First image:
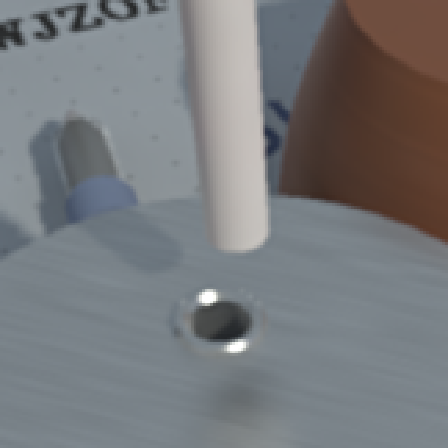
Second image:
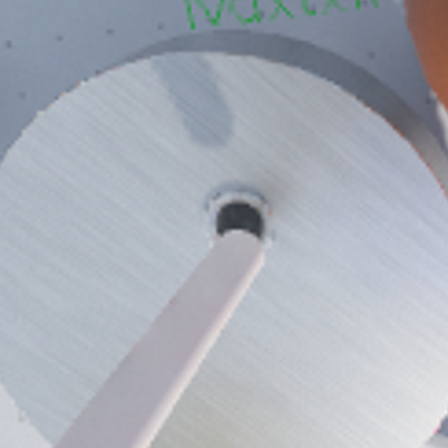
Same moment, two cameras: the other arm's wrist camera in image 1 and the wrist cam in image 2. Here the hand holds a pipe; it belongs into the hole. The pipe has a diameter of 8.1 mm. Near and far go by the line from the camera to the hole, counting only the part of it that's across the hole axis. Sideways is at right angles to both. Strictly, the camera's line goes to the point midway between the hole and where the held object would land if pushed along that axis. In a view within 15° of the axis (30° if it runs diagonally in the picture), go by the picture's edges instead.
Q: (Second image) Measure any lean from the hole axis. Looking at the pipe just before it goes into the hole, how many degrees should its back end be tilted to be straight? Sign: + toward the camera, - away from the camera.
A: +1.7°

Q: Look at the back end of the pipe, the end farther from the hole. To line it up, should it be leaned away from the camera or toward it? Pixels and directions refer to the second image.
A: Toward it

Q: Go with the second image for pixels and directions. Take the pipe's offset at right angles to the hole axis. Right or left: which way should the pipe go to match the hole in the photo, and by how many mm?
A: Left, 2.4 mm

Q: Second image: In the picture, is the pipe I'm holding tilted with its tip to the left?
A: No

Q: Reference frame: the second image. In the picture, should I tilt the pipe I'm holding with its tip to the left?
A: Yes

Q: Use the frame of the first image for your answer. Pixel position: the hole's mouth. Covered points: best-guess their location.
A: (220, 316)

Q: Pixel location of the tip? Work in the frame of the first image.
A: (237, 230)

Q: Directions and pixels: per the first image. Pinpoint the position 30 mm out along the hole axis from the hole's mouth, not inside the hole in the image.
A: (212, 124)

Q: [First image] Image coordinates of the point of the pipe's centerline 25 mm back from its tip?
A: (221, 52)

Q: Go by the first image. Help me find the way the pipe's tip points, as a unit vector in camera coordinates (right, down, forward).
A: [0.02, 0.64, 0.77]

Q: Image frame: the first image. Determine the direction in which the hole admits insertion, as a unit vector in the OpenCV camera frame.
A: [-0.03, 0.66, 0.75]

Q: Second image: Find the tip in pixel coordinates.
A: (239, 253)

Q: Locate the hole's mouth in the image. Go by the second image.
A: (238, 226)

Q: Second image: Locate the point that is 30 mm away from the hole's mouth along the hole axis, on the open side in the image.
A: (203, 286)

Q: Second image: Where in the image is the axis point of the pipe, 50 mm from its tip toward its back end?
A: (144, 388)

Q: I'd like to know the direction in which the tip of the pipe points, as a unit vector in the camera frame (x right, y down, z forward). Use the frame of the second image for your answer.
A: [0.03, -0.40, 0.92]

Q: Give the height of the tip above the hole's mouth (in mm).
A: 14.0 mm

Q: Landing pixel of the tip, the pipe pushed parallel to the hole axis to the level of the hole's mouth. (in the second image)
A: (253, 227)

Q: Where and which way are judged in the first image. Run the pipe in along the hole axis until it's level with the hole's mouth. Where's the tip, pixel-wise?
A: (238, 312)

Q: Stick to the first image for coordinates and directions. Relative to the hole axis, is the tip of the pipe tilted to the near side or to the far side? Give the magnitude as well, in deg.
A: Far side, 1.1°
